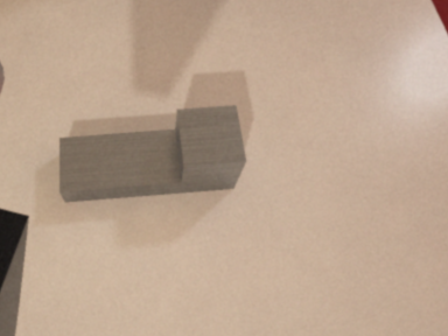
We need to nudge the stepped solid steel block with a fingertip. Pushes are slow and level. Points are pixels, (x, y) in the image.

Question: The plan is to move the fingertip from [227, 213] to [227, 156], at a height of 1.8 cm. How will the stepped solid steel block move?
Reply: It slides, and turns counterclockwise by about 30° (seen from above).
